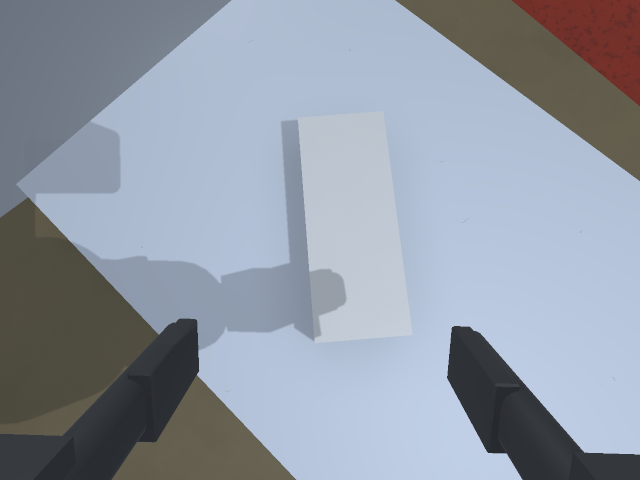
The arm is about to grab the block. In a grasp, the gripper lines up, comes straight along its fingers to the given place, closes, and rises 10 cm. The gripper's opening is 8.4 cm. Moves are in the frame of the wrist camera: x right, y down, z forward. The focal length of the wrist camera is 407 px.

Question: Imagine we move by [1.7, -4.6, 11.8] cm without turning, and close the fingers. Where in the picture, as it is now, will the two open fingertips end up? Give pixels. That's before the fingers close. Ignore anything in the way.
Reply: [282, 224] and [416, 227]

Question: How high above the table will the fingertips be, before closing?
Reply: 2.7 cm

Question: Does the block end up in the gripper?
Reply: Yes

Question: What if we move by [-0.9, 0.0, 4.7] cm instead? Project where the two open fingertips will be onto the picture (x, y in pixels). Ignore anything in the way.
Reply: [208, 318] and [395, 324]

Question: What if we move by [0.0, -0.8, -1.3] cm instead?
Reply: [185, 330] and [462, 337]

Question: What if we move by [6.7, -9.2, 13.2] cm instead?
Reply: [359, 154] and [487, 157]
